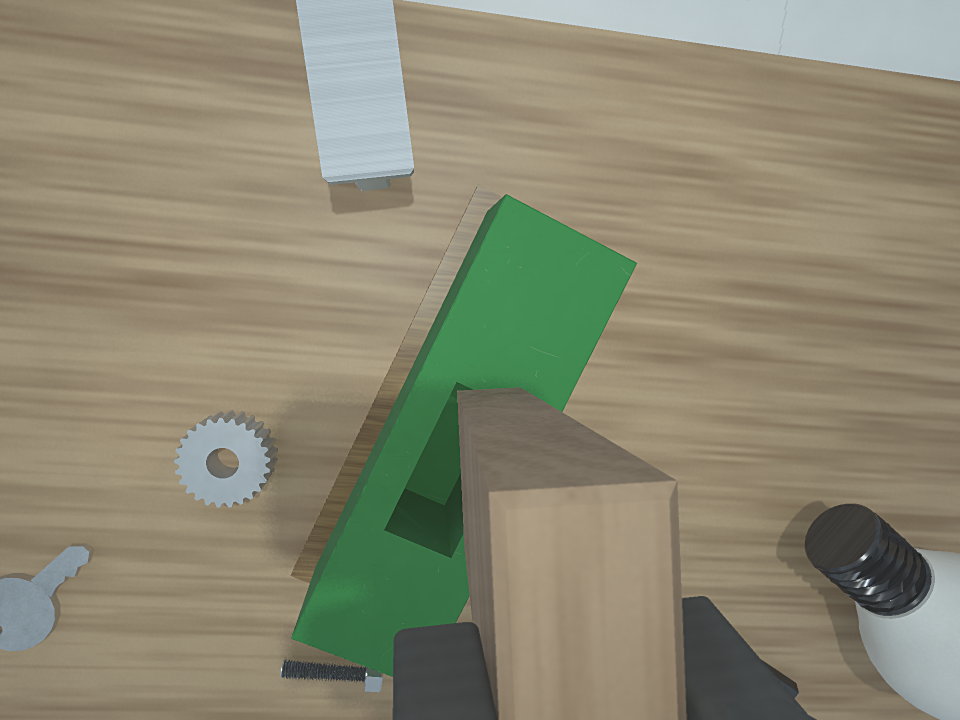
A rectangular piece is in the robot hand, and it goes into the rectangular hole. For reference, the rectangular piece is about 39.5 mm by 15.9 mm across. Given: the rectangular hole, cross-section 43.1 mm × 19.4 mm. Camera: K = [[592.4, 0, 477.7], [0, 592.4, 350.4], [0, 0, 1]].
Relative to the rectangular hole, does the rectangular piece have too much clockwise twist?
No.
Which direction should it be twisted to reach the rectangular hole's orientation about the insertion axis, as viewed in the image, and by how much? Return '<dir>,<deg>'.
clockwise,28
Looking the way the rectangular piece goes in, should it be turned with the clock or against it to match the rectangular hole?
With it
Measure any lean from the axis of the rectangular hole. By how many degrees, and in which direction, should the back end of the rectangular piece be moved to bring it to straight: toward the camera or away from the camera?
7°, away from the camera
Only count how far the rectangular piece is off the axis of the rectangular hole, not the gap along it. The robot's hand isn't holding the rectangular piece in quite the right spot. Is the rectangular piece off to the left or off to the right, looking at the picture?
It's off to the right.
